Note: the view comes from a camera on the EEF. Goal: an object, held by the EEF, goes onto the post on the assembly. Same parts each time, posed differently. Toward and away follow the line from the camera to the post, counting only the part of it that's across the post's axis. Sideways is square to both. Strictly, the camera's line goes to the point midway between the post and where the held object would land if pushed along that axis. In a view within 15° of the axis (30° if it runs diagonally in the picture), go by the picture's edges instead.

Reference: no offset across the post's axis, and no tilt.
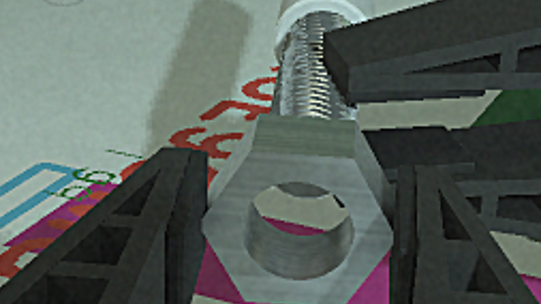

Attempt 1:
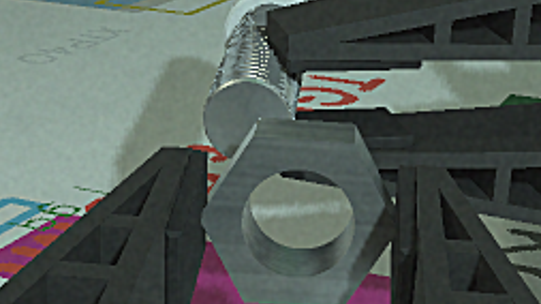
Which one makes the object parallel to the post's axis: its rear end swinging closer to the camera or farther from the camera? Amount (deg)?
Farther, 7°
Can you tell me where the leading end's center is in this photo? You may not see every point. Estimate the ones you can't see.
(302, 198)
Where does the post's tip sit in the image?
(247, 121)
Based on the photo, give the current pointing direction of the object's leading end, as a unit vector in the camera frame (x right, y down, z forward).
[0.02, -0.24, 0.97]

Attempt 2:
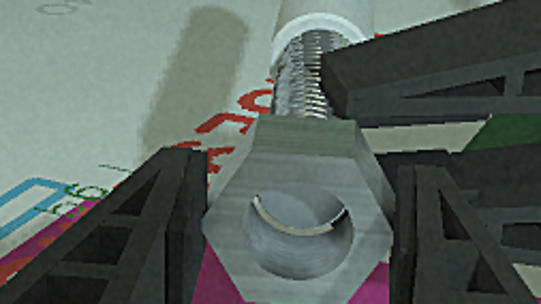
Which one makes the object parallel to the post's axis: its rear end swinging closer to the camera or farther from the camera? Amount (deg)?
0°
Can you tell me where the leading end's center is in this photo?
(303, 189)
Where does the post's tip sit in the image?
(303, 188)
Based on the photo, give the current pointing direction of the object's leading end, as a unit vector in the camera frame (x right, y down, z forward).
[0.04, -0.43, 0.90]

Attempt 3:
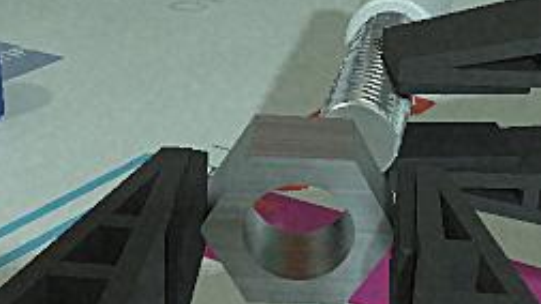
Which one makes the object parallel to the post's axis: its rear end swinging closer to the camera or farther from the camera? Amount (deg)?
0°
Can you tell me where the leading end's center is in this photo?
(300, 187)
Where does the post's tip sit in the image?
(354, 142)
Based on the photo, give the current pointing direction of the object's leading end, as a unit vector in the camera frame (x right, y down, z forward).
[-0.01, -0.47, 0.88]

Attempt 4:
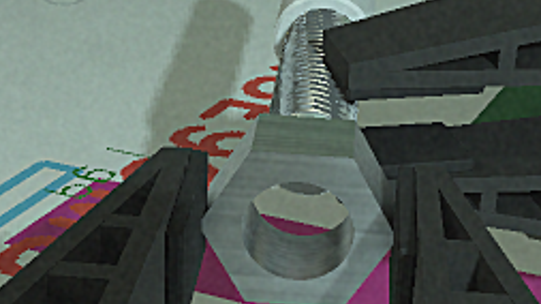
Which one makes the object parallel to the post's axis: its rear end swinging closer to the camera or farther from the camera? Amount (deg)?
0°
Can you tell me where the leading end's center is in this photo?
(303, 189)
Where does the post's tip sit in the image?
(307, 156)
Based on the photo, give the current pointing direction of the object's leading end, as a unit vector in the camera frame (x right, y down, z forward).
[0.04, -0.43, 0.90]
